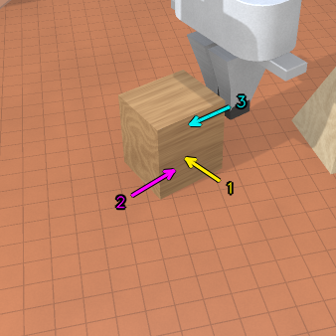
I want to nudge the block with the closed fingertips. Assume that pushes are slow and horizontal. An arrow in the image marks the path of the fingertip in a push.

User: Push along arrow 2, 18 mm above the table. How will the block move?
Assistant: It slides, and turns counterclockwise by about 15° (seen from above).
